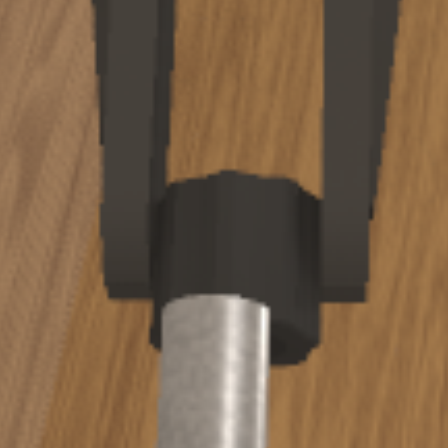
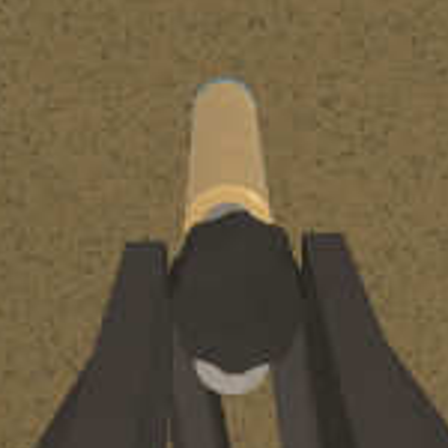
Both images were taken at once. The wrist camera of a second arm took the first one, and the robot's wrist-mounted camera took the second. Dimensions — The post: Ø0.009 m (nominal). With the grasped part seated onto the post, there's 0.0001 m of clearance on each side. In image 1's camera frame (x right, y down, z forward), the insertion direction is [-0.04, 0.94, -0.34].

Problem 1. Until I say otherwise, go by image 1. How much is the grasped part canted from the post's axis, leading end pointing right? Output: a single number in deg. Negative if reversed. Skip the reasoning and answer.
0

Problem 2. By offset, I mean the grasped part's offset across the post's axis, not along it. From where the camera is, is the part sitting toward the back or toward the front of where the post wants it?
back

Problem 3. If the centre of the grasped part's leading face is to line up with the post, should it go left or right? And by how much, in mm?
left, 1.7 mm

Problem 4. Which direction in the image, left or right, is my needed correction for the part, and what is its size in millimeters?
Left, 1.7 mm

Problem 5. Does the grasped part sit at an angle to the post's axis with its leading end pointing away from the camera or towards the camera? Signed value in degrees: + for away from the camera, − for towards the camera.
0

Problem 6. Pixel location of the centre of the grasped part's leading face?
(235, 346)

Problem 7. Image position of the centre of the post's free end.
(216, 313)

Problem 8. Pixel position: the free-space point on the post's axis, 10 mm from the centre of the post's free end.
(220, 203)

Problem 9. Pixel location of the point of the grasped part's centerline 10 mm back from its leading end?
(238, 242)

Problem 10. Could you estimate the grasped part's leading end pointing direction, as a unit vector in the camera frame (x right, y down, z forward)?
[-0.04, 0.94, -0.34]

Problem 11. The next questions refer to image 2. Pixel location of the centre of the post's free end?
(232, 360)

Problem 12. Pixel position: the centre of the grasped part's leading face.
(235, 272)

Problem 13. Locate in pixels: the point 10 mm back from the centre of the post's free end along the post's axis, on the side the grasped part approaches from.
(233, 390)

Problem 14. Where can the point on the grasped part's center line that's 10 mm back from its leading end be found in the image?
(237, 298)

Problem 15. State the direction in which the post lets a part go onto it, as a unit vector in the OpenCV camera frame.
[0.01, -0.22, 0.98]

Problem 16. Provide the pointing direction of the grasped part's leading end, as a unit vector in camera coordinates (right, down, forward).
[0.01, -0.22, 0.98]

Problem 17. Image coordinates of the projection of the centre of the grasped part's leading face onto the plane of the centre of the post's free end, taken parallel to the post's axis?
(235, 269)

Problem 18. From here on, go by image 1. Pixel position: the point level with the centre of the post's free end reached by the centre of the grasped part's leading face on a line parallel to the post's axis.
(234, 357)
